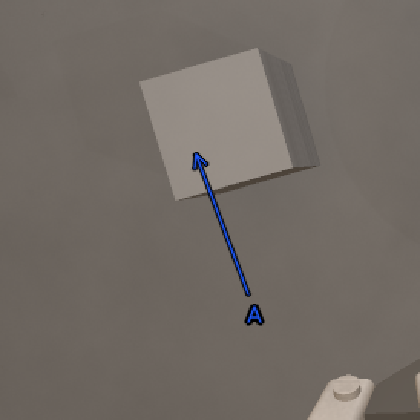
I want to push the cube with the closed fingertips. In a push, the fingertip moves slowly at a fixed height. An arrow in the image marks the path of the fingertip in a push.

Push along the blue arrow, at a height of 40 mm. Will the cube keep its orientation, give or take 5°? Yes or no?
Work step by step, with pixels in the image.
The push goes from [248, 294] to [196, 154].
In the image, it goes mostly up.
The center of mass is at [238, 127]. Projected to the push's height, it's at [223, 125].
The push's line passes left of the center of mass.
Pushing up, left of the center of mass, turns it clockwise.
Answer: No
